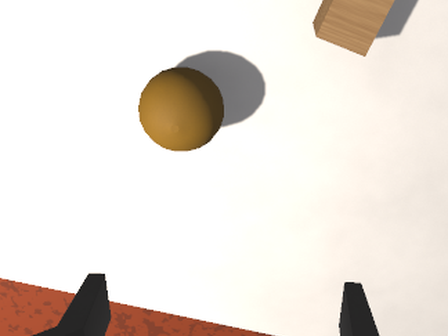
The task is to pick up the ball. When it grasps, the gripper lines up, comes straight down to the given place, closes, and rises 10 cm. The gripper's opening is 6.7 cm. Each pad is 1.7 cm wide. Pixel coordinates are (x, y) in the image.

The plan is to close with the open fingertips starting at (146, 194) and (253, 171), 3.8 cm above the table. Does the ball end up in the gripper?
No.
